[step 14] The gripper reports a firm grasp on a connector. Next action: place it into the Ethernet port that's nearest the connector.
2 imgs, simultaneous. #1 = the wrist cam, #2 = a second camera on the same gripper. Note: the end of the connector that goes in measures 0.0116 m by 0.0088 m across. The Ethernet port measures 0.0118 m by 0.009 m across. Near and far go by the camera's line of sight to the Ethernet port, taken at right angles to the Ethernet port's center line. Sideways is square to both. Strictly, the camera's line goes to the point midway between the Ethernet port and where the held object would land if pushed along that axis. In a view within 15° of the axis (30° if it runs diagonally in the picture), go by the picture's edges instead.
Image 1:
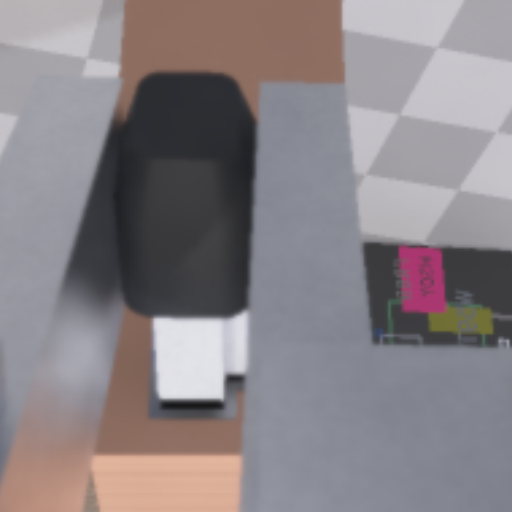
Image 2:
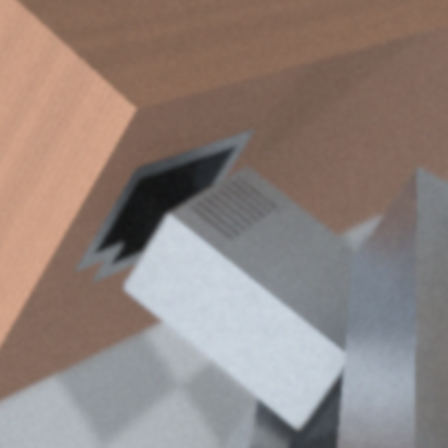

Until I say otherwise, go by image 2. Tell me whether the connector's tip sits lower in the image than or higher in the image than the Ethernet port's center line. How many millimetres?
0.5 mm lower
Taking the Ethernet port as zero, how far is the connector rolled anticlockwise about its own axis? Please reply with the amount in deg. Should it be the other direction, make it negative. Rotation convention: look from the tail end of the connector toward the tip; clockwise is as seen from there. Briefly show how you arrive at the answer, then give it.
Across its tip, its midline runs from (156, 270) to (216, 174)
Matched to the Ethernet port, that would run from (157, 269) to (215, 175)
So it's rolled about 1° clockwise
Final answer: -1
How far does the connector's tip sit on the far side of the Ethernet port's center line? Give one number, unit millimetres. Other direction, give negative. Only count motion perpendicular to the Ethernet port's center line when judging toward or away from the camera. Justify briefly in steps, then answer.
Image 2: tip at (185, 223), Ethernet port at (168, 197)
Image 1: tip at (194, 354), Ethernet port at (194, 359)
Let g be the gap along the axis, d the offset away from image 2's camera, and s the offset downward in image 2
s ≈ 0.5 mm
In image 2 it looks 2.1 mm out along the axis: 0.94 g + 0.33 d = 2.1
In image 1 it looks 0.0 mm across the axis (right is positive): 0.61 d + 0.79 s = 0.0
Solving: g = 2.5 mm, d = -0.6 mm
Final answer: -0.6
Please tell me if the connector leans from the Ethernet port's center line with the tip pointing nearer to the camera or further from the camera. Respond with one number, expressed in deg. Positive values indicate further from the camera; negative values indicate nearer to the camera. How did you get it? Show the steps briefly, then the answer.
If it were straight, the connector would be seen about 72° from end-on
It's seen about 78° from end-on
Its tail end leans 78 - 72 = 6° further from the camera, so its tip points nearer to the camera
Final answer: -6
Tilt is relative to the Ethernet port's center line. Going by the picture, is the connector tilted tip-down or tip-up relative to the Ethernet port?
tip-down
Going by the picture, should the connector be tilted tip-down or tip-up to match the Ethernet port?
tip-up
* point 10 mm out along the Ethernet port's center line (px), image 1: (191, 311)
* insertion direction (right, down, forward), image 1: [-0.04, 0.59, 0.81]
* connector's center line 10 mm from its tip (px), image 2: (300, 314)
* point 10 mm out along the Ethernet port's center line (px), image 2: (271, 292)
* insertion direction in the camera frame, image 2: [-0.73, -0.62, 0.28]
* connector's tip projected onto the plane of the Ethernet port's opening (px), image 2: (161, 200)
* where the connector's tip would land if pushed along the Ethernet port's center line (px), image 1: (194, 365)
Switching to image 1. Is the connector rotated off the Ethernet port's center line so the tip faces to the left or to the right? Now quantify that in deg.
1° left
